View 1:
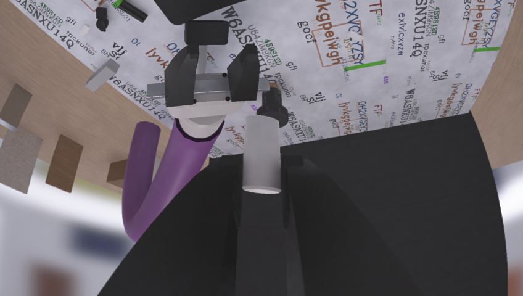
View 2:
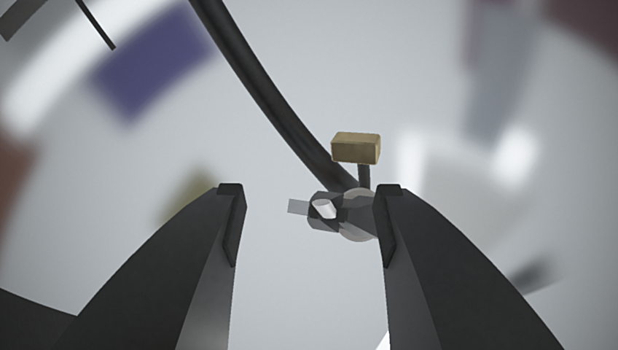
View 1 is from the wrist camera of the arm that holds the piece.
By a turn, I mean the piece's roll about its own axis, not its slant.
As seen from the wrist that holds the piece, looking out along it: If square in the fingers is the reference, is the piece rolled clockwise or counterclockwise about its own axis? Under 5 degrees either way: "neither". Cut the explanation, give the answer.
clockwise
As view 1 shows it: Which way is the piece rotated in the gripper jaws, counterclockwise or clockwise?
clockwise
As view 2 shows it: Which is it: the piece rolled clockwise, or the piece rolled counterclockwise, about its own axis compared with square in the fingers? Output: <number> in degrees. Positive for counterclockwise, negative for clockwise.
12.7
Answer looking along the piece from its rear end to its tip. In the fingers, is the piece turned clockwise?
yes
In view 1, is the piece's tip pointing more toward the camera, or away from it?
away
